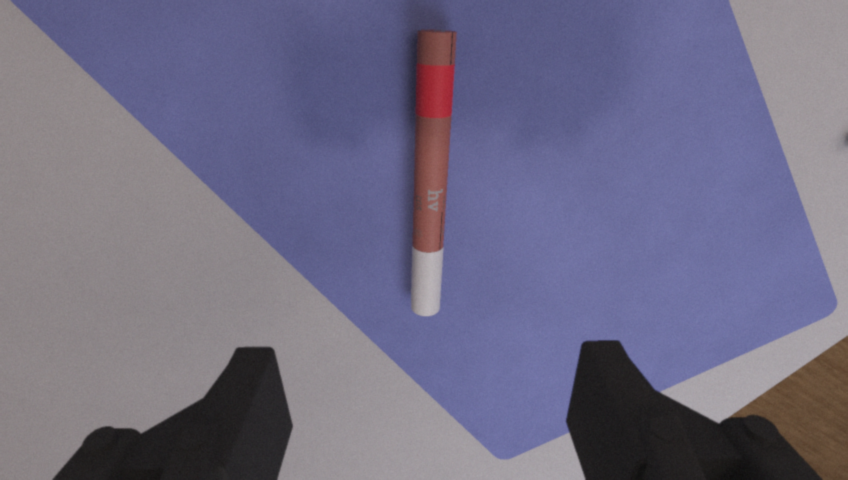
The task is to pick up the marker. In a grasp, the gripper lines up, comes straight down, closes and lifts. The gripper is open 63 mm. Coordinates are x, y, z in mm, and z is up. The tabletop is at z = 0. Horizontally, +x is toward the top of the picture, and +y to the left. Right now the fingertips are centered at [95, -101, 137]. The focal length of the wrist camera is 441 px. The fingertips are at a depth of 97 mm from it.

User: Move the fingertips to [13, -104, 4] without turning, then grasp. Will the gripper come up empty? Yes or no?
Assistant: No

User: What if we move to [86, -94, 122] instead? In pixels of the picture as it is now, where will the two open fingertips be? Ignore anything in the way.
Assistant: [278, 370] and [522, 365]

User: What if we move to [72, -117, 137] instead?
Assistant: [368, 455] and [625, 450]

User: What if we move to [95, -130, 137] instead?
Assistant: [418, 388] and [705, 382]

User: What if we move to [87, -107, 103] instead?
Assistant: [343, 318] and [556, 314]

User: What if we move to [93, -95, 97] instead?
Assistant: [301, 290] and [511, 286]

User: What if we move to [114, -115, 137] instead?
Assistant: [344, 317] and [662, 311]

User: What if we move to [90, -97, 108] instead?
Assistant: [301, 318] and [524, 314]
